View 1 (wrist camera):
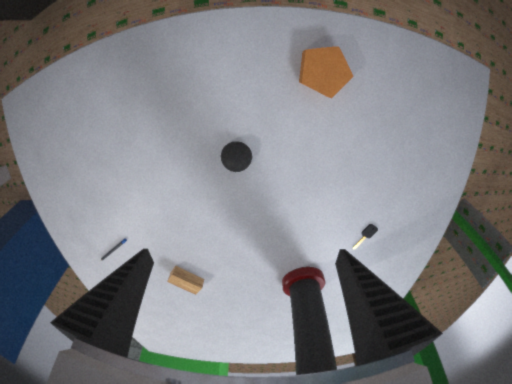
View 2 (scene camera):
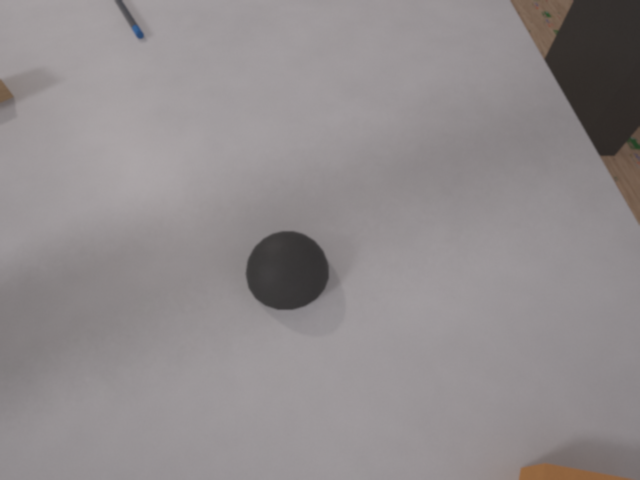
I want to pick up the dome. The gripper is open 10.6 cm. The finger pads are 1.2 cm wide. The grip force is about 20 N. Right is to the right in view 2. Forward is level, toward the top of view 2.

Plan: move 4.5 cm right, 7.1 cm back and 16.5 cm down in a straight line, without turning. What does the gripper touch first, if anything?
Nothing
